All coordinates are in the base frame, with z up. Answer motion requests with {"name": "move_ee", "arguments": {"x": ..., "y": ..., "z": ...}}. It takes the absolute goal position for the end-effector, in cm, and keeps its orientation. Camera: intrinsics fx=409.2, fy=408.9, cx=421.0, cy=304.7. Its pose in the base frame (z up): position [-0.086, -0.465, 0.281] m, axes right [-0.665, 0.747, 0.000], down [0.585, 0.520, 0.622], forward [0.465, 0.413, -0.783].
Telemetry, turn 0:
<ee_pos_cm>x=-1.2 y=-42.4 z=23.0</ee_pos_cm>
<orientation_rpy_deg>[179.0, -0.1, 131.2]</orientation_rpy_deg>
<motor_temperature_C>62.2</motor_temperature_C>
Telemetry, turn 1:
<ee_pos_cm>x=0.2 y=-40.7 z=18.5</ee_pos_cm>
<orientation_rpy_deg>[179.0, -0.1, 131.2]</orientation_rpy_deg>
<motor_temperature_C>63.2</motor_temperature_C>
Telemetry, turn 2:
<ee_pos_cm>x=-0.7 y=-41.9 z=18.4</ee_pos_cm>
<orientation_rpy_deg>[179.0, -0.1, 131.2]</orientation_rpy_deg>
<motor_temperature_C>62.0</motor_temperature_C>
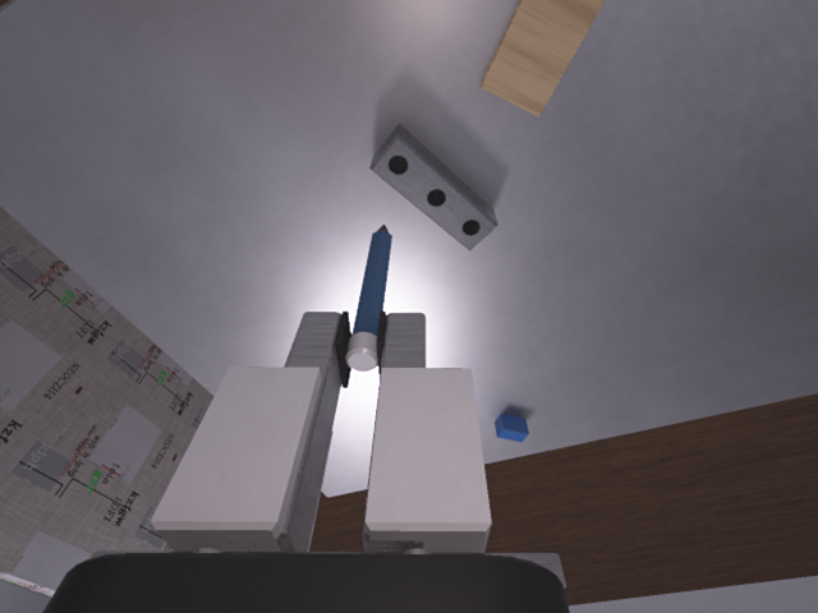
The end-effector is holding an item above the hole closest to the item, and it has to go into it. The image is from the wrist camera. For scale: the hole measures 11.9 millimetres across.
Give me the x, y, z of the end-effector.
x=-0.7 y=-41.9 z=18.4
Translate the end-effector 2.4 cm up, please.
{"name": "move_ee", "arguments": {"x": -0.7, "y": -41.9, "z": 20.8}}
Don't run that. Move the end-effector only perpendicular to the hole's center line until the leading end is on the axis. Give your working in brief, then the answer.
Now at x=-0.7 y=-41.9 z=18.4
Move by x=-0.2 y=0.2 z=0.0
x: -0.7 - 0.2 = -0.9
y: -41.9 + 0.2 = -41.7
z: 18.4 + 0.0 = 18.4
Answer: {"name": "move_ee", "arguments": {"x": -0.9, "y": -41.7, "z": 18.4}}
